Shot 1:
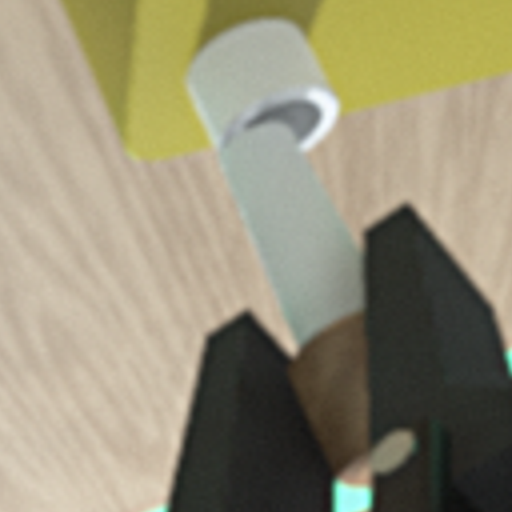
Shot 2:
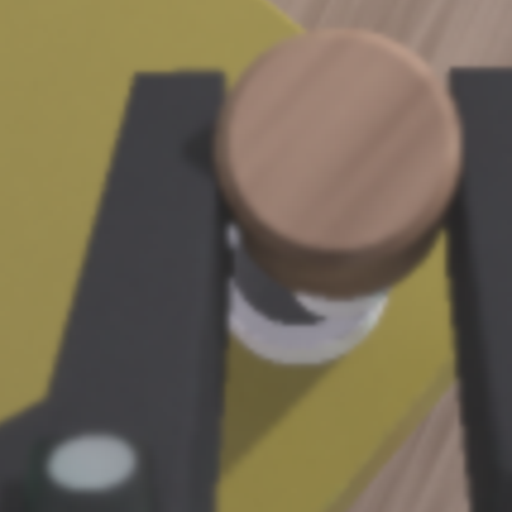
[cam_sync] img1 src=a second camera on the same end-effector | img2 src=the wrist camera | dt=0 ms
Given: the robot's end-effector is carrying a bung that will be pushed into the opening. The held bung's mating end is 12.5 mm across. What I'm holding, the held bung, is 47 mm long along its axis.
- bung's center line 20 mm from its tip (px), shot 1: (317, 271)
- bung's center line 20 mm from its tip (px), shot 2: (339, 218)
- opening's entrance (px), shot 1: (279, 130)
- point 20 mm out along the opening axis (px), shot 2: (293, 217)
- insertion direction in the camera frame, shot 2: [0.00, 0.27, 0.96]
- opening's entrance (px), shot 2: (298, 257)
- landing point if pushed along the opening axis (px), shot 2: (340, 263)
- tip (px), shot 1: (255, 146)
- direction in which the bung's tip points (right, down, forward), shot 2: [0.00, 0.29, 0.96]
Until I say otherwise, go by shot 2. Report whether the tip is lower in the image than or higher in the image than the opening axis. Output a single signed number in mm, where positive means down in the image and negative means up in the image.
0.6
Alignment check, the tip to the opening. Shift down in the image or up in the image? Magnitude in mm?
up, 0.6 mm
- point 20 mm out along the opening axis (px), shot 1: (341, 254)
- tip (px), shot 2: (340, 262)
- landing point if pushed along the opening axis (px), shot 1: (254, 145)
